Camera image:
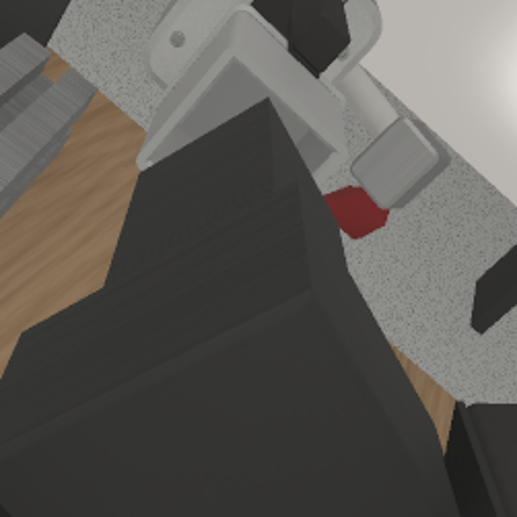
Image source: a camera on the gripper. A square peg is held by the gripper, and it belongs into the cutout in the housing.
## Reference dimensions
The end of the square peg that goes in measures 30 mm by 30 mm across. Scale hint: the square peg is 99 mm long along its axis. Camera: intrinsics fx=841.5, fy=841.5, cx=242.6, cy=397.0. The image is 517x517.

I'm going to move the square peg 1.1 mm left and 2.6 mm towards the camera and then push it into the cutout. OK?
Not yet. That move goes the wrong way. Swing the square peg's back end 2.2° left and 2.4° away from the camera, pivoting on its tip. Roll it 18.4° counterclockwise, as seen from its back end. Shift the square peg 1.1 mm left and 2.6 mm away from the camera. Then slide it straight in.

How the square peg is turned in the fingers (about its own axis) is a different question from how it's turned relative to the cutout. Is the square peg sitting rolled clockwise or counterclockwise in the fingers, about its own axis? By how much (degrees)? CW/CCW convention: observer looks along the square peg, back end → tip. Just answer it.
Counterclockwise, 31.4°
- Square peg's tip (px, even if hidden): (240, 196)
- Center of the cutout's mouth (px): (240, 158)
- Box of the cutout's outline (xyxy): [149, 62, 333, 242]
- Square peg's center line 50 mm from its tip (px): (237, 312)
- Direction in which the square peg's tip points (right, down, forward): [0.01, -0.56, 0.83]
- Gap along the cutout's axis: 28.3 mm
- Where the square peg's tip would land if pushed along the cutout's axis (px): (246, 147)
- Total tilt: 3.2°
